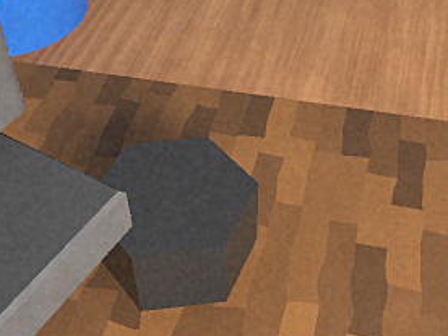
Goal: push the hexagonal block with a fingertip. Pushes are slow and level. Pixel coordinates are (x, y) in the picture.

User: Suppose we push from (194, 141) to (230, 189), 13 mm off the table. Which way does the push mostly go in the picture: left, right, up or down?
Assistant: down

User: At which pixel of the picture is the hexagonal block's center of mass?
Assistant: (175, 220)

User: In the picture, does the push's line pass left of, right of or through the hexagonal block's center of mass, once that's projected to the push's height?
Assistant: Right of it

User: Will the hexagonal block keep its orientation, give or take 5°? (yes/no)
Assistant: no
